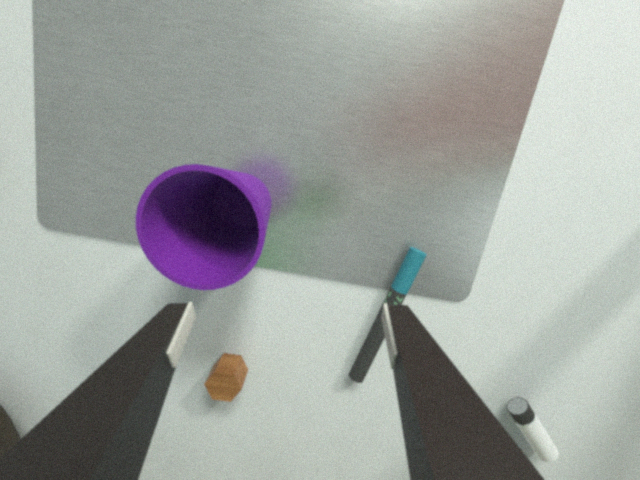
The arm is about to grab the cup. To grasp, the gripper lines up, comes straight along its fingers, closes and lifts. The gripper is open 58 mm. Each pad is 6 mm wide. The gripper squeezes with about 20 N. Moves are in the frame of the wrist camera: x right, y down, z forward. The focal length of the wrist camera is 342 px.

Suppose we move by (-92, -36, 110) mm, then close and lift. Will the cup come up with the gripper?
Yes
